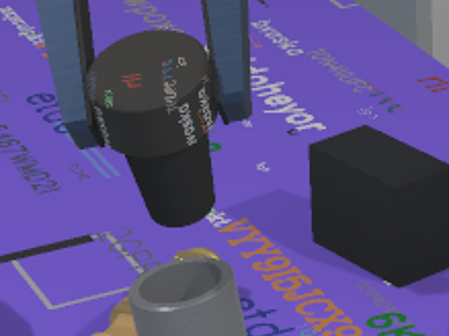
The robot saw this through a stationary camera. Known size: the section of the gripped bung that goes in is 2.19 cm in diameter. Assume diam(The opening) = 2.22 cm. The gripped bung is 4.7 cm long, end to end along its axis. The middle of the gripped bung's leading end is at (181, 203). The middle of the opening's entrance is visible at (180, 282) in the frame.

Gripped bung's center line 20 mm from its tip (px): (166, 146)
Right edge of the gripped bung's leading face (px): (214, 195)
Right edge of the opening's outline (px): (222, 272)
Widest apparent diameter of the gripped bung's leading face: 68 px
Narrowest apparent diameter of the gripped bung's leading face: 45 px
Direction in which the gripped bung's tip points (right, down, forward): [0.13, 0.82, 0.56]
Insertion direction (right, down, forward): [0.17, 0.94, 0.28]
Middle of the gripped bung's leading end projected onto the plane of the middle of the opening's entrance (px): (199, 284)
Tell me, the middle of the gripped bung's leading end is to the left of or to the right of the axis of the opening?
Right
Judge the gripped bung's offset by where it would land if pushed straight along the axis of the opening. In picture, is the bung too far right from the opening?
Yes
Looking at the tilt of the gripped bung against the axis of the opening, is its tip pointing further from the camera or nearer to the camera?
Further
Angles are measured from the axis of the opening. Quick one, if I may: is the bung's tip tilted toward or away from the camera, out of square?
Away
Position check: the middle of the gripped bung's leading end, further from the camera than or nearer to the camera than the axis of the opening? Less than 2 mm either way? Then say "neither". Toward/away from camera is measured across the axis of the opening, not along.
Nearer
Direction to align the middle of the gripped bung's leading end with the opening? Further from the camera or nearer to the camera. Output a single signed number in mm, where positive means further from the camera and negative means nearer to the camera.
3.7
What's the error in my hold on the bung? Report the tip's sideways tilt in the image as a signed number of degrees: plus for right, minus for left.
2°
